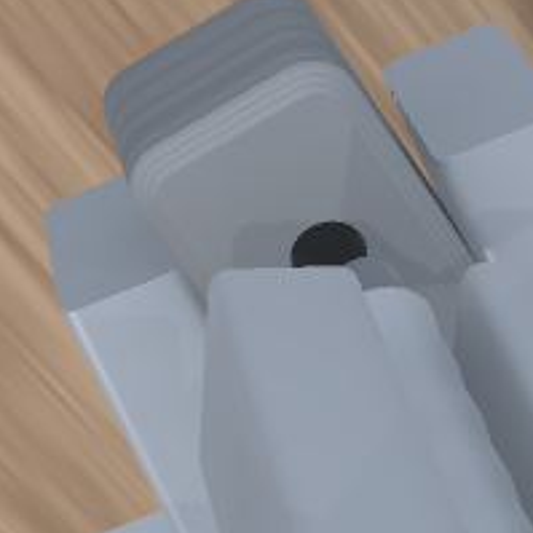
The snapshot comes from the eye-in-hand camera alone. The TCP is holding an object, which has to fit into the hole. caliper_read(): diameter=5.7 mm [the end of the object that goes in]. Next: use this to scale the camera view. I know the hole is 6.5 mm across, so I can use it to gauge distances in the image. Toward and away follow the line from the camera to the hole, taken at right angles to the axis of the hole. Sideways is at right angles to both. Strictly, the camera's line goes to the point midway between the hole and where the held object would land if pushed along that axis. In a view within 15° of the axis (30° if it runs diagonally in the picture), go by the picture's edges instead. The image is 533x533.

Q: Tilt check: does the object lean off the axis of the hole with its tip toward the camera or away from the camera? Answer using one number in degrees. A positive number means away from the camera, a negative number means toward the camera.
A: -3

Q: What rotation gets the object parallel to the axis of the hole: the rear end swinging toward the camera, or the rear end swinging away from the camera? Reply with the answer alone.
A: toward

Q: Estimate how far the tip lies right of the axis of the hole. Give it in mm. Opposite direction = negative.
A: 2

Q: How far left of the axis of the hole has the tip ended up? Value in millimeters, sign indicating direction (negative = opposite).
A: -2

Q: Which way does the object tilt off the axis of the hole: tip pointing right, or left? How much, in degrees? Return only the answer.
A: 2° right

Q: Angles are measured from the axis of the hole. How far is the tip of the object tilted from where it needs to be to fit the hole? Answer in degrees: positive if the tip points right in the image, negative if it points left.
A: +2°

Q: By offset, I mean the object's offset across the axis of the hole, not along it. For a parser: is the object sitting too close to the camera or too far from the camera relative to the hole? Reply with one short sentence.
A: It is too far from the camera.

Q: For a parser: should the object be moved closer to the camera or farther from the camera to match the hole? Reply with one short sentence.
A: It should be moved closer to the camera.

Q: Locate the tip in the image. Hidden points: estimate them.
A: (364, 283)

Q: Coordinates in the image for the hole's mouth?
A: (328, 254)

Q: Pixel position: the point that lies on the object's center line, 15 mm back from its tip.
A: (417, 404)

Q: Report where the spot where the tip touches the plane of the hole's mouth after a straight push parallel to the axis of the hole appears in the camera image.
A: (358, 271)

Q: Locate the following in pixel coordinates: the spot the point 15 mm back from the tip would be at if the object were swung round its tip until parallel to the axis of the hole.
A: (420, 394)

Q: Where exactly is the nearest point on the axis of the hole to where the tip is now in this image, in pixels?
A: (334, 266)

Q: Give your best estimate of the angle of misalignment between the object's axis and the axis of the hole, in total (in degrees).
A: 4
